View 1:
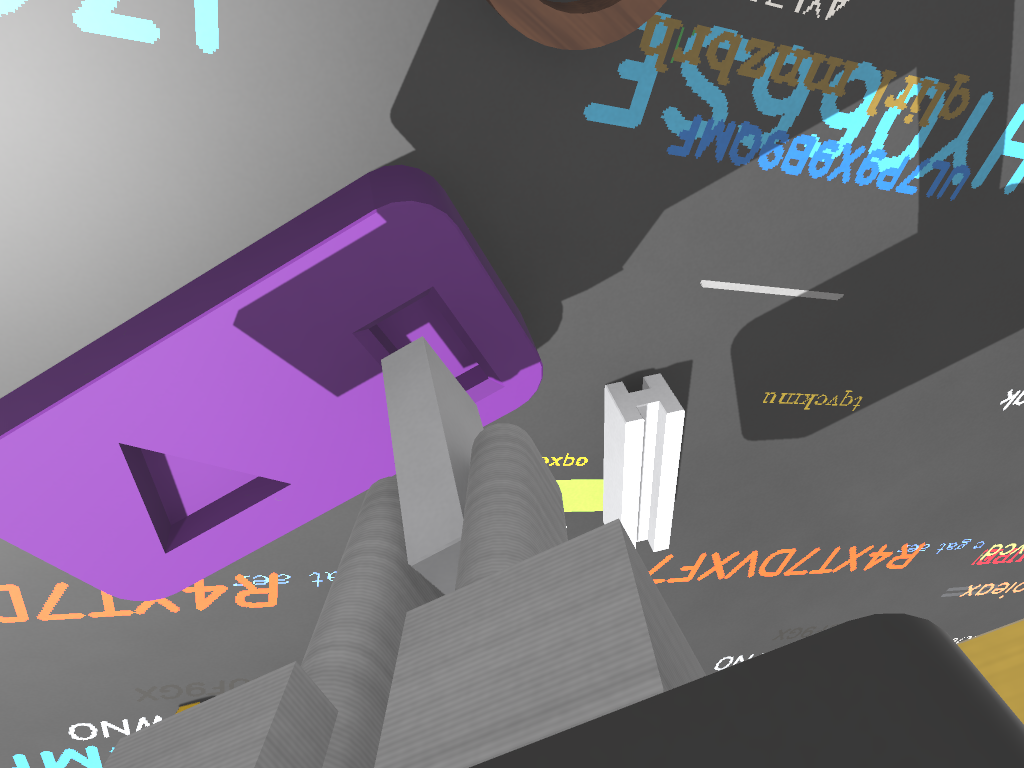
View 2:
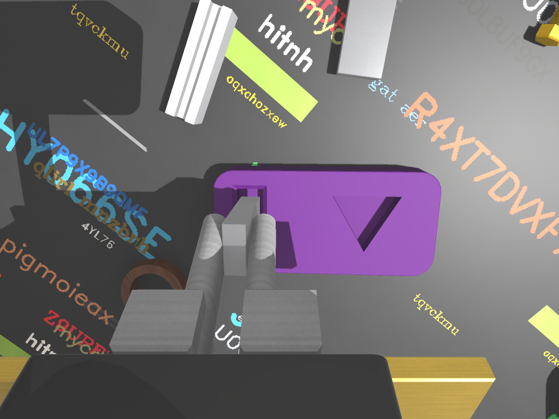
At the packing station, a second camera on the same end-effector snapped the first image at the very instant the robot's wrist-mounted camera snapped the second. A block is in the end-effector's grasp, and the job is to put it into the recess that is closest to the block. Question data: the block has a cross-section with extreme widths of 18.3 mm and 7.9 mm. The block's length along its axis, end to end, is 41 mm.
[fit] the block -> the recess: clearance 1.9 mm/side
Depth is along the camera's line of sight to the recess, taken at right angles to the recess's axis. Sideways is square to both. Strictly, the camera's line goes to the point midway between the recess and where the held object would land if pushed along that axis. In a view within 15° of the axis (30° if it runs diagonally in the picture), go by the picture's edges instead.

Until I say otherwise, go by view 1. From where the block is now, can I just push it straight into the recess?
Yes. It's lined up and straight, so slide it straight in.
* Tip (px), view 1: [430, 382]
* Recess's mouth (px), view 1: [433, 361]
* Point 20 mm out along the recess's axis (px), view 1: [451, 438]
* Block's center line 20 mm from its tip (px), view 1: [448, 465]
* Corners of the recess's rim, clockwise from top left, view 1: [369, 335], [429, 301], [490, 385], [436, 414]
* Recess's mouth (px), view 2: [249, 213]
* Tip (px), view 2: [251, 216]
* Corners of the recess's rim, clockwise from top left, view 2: [236, 189], [262, 189], [262, 236], [237, 236]
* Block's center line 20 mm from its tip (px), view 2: [244, 231]
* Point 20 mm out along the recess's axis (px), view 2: [242, 226]
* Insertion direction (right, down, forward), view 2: [0.06, -0.26, 0.96]
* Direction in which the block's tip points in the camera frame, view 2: [0.06, -0.26, 0.96]
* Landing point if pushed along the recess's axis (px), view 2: [252, 213]
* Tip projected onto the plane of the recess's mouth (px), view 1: [426, 364]
